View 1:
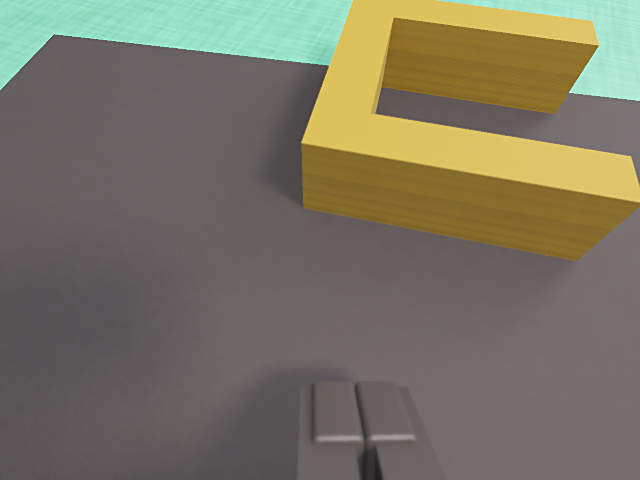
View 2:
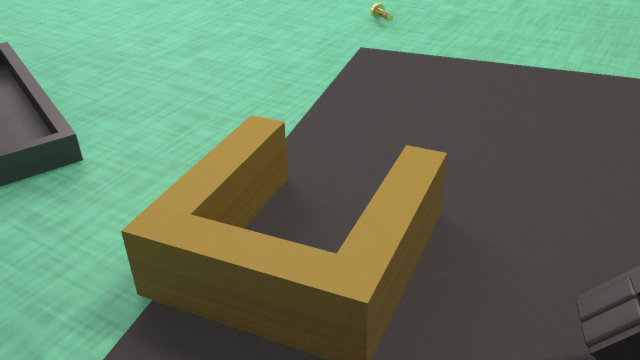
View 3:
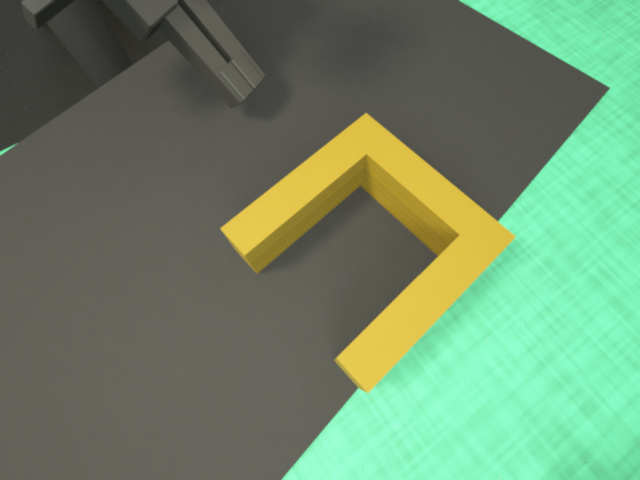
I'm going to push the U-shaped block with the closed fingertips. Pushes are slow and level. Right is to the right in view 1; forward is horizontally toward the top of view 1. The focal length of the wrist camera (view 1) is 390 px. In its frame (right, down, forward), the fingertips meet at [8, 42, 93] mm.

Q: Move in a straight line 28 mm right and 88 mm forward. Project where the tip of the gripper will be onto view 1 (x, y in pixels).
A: [420, 151]

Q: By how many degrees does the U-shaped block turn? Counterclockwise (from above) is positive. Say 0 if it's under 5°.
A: 0

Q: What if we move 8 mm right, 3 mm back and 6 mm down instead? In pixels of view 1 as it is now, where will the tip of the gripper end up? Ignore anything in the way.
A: [382, 430]

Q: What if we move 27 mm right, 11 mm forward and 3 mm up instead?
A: [461, 365]

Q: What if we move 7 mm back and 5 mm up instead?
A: [356, 444]

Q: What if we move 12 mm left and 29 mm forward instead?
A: [304, 301]

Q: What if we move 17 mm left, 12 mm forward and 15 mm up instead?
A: [278, 346]

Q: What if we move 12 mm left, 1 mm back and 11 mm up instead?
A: [303, 409]
